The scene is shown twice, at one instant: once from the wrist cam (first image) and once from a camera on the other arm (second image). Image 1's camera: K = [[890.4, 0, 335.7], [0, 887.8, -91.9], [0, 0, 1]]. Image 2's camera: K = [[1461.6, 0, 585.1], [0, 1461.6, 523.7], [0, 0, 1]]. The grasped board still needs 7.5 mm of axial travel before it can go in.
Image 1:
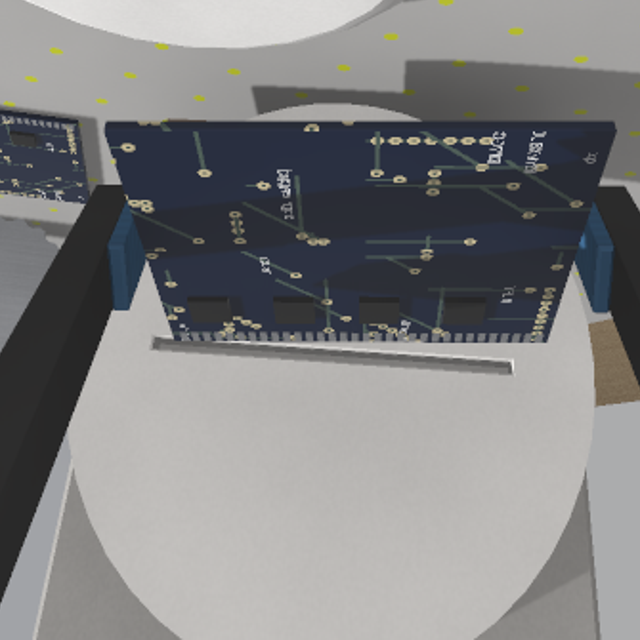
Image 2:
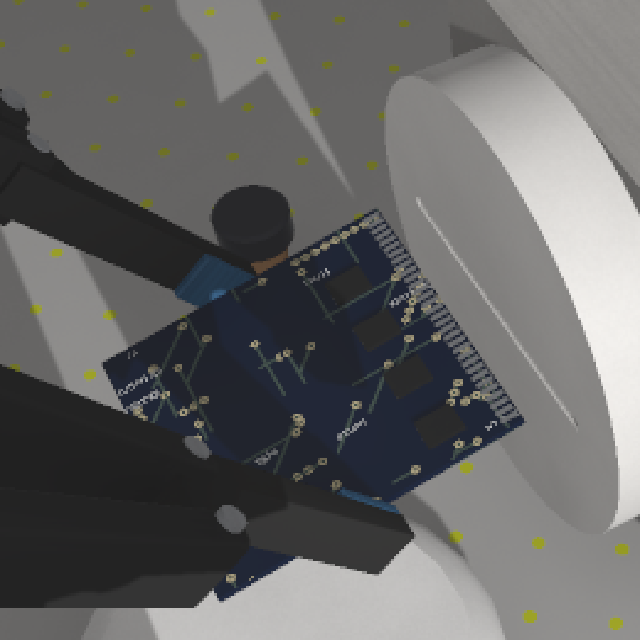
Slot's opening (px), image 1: (329, 354)
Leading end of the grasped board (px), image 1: (359, 337)
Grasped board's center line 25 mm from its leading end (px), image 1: (359, 271)
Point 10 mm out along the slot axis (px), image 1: (327, 342)
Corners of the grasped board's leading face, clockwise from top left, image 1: (182, 332), (538, 334), (539, 343), (181, 341)
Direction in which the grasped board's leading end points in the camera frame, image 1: [0.02, 0.74, 0.67]
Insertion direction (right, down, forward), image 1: [0.03, 0.61, 0.79]
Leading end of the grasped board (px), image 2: (447, 309)
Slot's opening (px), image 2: (493, 308)
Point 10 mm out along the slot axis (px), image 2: (448, 327)
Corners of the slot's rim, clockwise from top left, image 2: (419, 200), (574, 420), (575, 426), (420, 207)
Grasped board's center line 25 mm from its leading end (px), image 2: (337, 372)
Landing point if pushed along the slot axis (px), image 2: (481, 294)
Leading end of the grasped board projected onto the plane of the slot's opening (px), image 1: (360, 347)
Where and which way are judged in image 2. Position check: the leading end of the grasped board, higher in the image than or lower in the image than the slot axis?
Higher
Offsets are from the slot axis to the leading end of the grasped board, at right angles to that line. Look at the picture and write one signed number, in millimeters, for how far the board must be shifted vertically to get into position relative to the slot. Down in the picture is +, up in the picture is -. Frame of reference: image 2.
+3 mm
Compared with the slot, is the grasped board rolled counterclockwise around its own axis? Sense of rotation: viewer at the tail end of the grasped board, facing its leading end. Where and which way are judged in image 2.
Yes
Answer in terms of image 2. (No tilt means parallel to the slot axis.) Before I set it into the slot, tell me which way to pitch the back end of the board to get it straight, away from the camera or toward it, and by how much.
Toward the camera by 8°
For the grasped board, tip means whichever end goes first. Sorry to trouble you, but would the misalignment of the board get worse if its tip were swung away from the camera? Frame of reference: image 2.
No
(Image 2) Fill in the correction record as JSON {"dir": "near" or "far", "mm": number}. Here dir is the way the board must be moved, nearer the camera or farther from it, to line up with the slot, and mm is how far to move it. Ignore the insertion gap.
{"dir": "near", "mm": 5}
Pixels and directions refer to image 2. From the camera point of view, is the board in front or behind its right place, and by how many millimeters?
Behind, 5 mm
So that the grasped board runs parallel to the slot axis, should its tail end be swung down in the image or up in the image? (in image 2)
Up
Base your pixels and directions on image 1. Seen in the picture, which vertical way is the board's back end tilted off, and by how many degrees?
Up, 10°
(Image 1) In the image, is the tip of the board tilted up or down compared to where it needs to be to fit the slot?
down
